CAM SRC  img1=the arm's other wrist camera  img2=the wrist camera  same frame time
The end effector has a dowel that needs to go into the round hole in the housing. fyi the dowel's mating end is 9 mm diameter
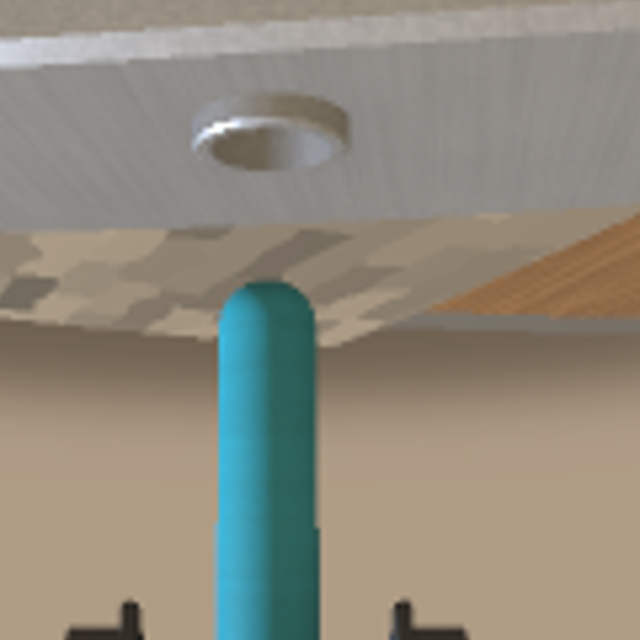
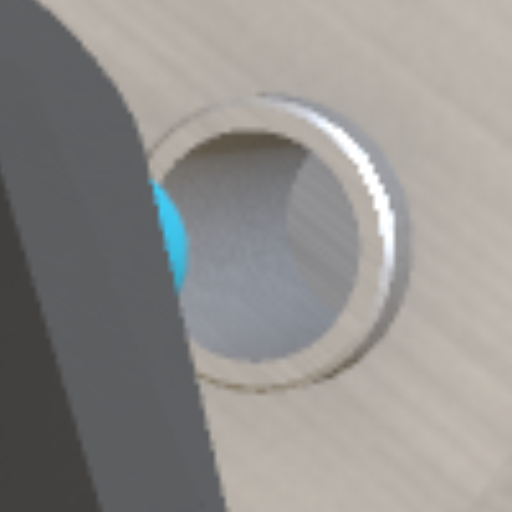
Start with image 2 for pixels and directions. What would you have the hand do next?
It's lined up and straight, so guide it straight in.
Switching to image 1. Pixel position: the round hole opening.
x=271, y=151
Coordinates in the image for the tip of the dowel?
x=267, y=281
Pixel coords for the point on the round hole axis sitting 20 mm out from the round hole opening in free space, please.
x=271, y=357
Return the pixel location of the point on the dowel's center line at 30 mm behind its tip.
x=268, y=605
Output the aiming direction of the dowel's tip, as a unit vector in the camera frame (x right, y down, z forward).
[0.00, -0.91, 0.42]
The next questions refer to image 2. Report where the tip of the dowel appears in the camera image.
x=132, y=248
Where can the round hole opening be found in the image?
x=250, y=246
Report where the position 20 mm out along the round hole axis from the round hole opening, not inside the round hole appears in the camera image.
x=67, y=278
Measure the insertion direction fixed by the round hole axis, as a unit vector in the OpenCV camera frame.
[0.54, -0.10, 0.83]
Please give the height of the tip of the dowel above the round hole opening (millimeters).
12.6 mm
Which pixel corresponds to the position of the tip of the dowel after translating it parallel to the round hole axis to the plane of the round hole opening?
x=243, y=230
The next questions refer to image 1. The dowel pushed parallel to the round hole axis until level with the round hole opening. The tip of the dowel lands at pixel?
x=267, y=153
